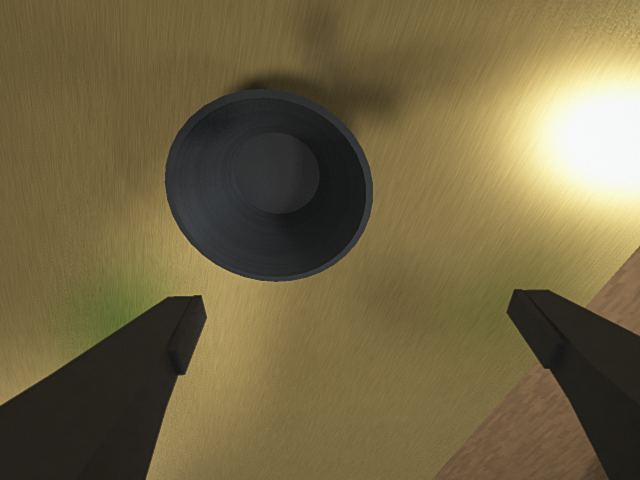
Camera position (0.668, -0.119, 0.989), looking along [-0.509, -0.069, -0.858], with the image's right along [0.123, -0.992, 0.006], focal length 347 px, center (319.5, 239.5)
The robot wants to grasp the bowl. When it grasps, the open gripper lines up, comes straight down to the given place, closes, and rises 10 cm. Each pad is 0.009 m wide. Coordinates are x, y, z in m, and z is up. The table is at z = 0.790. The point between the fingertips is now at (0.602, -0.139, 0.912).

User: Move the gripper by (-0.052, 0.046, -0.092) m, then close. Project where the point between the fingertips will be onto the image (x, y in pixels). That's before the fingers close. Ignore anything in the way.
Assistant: (248, 258)

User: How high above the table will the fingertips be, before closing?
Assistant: 0.030 m

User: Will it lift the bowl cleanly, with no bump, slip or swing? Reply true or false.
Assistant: false

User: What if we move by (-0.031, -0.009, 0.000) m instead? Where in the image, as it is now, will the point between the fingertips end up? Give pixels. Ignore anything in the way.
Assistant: (365, 374)
